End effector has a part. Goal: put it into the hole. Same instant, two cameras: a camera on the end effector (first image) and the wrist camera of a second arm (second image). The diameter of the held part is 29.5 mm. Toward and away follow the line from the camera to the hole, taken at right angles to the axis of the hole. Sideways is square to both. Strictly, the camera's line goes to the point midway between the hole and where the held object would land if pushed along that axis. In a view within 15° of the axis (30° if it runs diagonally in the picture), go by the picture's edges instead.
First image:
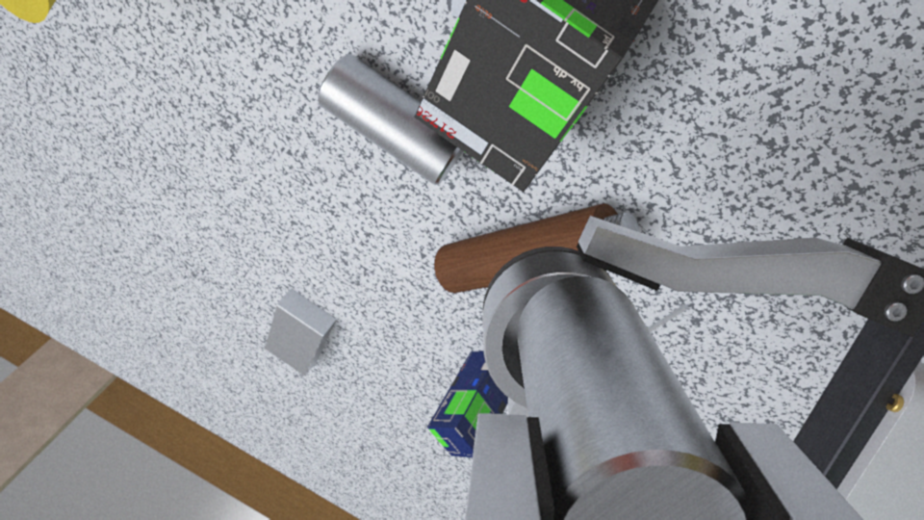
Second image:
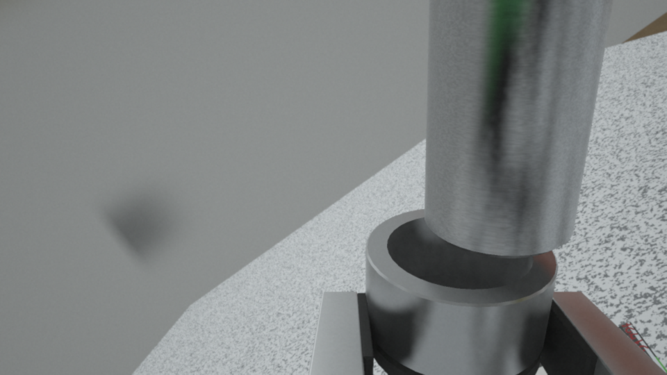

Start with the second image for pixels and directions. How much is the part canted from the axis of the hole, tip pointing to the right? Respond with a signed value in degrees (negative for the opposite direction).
1.5
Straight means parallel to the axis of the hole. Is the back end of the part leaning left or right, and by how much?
Left, 1.5°
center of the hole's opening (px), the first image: [561, 346]
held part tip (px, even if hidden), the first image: [577, 330]
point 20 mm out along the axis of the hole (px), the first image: [573, 384]
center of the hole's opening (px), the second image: [457, 247]
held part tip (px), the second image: [495, 223]
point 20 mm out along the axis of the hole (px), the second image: [465, 160]
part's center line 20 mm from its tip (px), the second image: [503, 133]
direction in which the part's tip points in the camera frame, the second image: [0.06, 0.91, 0.41]
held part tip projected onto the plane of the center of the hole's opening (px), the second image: [492, 246]
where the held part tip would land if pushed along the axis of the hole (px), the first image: [574, 321]
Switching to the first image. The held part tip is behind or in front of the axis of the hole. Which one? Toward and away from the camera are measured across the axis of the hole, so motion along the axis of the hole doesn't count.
in front
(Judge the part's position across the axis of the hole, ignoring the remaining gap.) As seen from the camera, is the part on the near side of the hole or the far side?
near
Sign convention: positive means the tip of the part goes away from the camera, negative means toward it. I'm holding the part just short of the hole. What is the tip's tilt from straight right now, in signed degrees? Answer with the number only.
-1.7
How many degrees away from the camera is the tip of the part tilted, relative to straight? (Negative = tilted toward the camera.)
-1.7°
